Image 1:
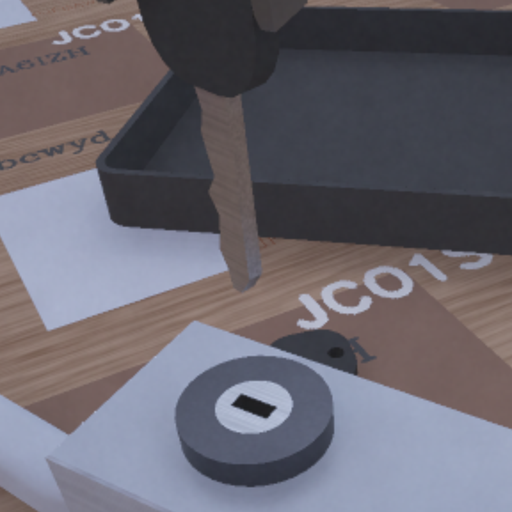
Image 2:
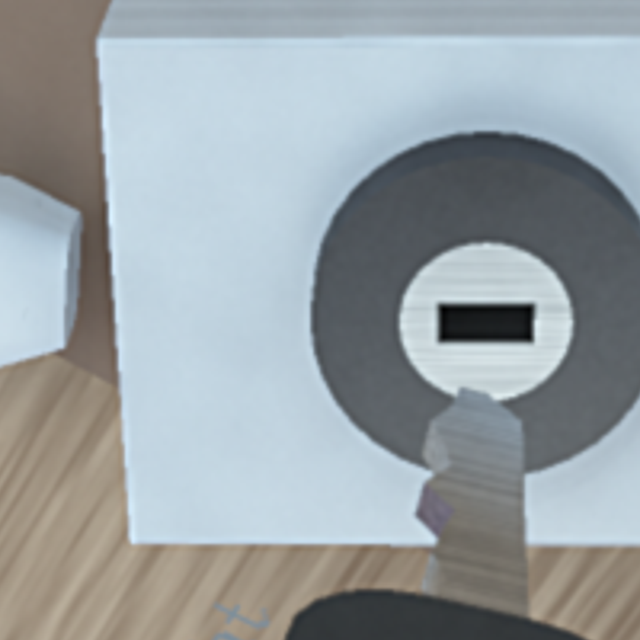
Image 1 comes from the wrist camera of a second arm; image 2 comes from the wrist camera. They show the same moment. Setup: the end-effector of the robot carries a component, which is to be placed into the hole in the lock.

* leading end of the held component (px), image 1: [243, 286]
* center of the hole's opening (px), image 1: [253, 406]
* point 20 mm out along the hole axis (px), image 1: [237, 300]
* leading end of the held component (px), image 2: [469, 406]
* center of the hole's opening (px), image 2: [486, 323]
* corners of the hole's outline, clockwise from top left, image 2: [436, 302], [535, 302], [534, 343], [437, 343]
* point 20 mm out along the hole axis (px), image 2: [487, 453]
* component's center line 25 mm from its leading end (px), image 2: [469, 608]
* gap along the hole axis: 20 mm
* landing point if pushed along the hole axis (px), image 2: [469, 280]
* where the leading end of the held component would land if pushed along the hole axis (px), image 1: [259, 391]

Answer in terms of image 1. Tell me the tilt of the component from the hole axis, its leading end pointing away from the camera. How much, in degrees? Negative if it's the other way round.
0

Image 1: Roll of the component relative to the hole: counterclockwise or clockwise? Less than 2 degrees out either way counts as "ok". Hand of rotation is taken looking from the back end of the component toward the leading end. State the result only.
clockwise

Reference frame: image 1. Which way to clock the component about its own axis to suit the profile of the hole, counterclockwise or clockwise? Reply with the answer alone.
counterclockwise

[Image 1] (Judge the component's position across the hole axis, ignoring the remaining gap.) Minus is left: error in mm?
1 mm

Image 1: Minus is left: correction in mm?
-1 mm

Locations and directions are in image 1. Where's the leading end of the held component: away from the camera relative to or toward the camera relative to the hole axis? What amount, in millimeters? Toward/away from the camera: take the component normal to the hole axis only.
away, 3 mm
